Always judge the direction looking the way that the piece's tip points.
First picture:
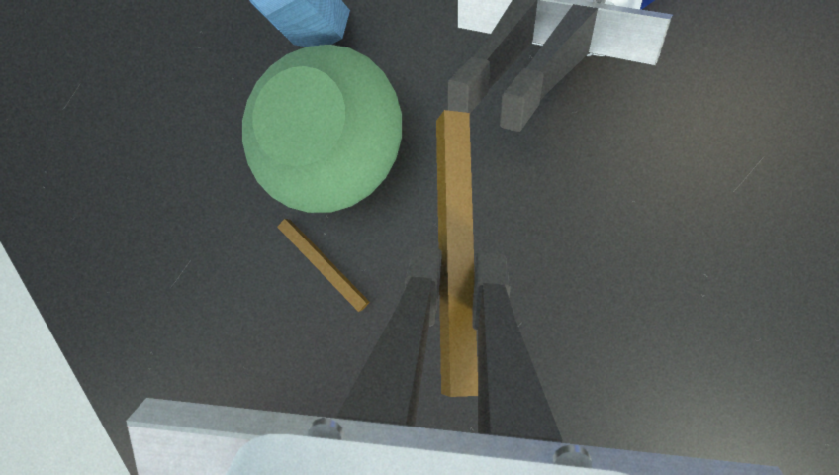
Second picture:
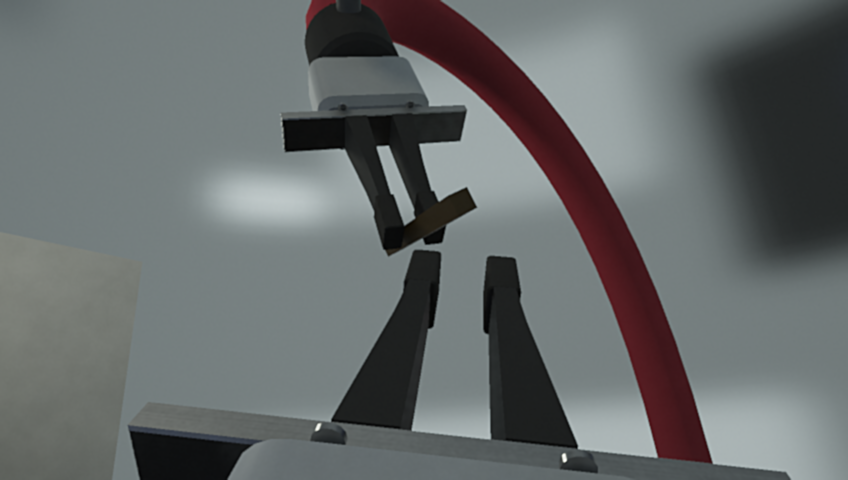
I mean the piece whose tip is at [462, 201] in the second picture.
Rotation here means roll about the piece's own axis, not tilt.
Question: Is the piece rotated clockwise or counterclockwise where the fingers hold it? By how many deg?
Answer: Clockwise, 19°

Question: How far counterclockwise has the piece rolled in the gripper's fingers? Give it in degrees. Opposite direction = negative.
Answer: -19
